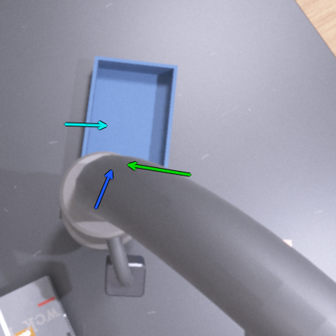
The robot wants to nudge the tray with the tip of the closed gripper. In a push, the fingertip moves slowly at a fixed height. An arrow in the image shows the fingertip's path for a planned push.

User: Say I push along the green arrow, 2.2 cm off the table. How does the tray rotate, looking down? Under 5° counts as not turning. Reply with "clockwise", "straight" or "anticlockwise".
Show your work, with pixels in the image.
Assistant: The push goes from (189, 174) to (129, 164).
In the image, it goes mostly left.
The center of mass is at (128, 127).
The push's line passes below the center of mass.
Pushing left, below the center of mass, turns it clockwise.
Answer: clockwise
